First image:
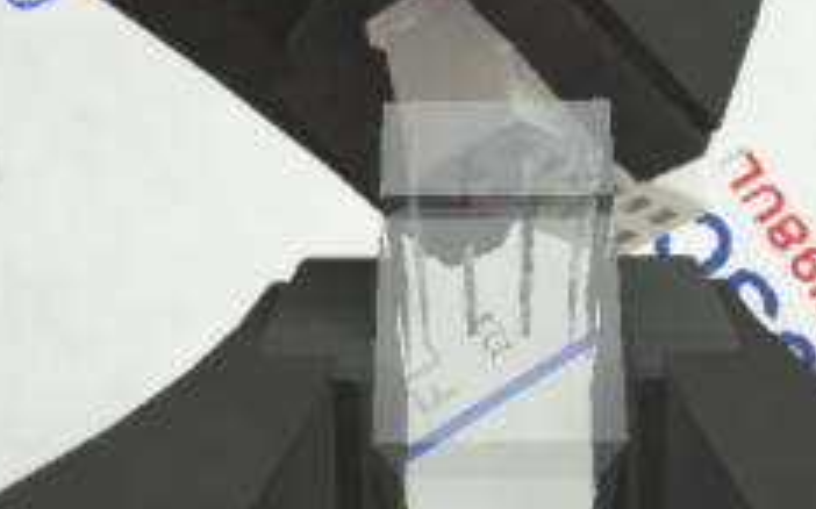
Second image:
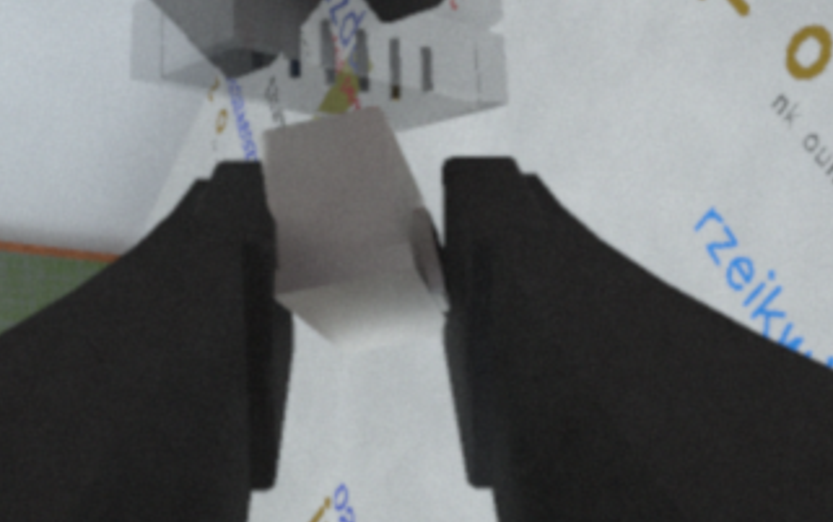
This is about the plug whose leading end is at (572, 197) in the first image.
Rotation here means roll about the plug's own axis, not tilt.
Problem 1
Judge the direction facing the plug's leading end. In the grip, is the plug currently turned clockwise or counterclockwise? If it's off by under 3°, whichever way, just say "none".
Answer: clockwise
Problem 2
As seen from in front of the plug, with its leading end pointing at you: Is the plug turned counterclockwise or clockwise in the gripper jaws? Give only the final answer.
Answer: clockwise
